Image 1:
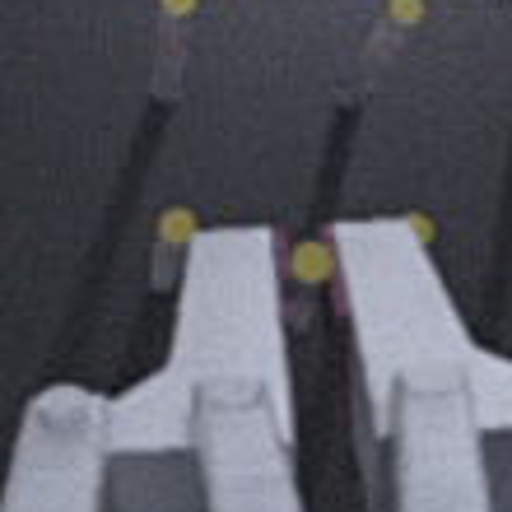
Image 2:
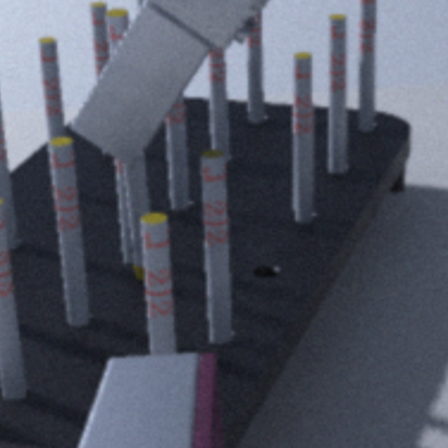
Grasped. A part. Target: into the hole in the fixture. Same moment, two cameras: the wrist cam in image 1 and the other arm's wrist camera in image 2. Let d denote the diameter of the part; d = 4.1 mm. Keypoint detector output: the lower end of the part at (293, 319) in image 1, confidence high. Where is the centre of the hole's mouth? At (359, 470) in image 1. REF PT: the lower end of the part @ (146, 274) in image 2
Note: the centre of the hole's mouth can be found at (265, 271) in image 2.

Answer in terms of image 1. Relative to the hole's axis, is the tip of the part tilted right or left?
right

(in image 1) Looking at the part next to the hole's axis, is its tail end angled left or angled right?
left

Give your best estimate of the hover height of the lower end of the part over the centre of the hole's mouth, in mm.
1 mm

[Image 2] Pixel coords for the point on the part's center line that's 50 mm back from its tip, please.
(120, 42)

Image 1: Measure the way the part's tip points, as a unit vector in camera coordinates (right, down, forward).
[0.05, 0.14, 0.99]

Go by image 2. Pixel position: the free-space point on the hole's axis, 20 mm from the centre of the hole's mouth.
(263, 180)

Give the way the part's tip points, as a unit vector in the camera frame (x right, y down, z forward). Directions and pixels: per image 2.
[0.06, 0.80, 0.60]

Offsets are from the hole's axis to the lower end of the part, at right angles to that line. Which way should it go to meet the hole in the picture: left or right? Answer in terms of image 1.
Right

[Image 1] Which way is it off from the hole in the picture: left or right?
Left

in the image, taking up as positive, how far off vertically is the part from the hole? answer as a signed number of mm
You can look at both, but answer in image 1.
+22 mm

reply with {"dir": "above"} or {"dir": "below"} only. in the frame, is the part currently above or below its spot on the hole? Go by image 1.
{"dir": "above"}

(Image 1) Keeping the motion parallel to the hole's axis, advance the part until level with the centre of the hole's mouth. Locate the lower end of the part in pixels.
(292, 320)

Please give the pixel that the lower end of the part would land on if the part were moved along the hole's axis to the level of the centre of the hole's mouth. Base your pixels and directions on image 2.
(146, 281)

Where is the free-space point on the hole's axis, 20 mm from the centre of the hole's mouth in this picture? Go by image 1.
(388, 470)

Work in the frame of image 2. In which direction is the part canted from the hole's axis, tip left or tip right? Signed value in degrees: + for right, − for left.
1
